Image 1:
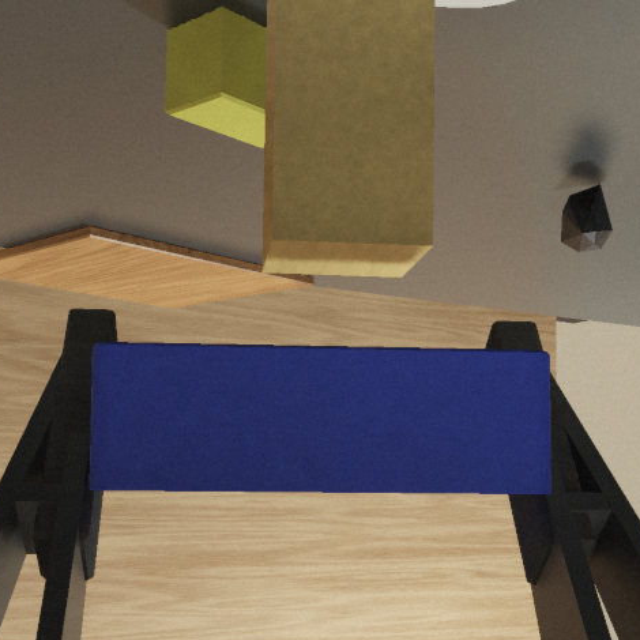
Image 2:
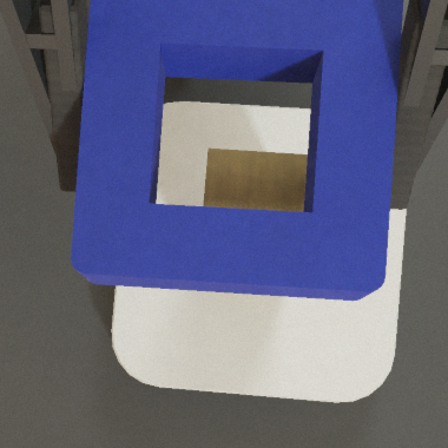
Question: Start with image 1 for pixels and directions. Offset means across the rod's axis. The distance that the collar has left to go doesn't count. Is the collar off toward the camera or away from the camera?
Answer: toward the camera
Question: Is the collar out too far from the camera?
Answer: No
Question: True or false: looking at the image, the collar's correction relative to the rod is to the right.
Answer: True
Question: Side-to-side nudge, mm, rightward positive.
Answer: 3.9 mm
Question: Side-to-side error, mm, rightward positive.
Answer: -3.9 mm
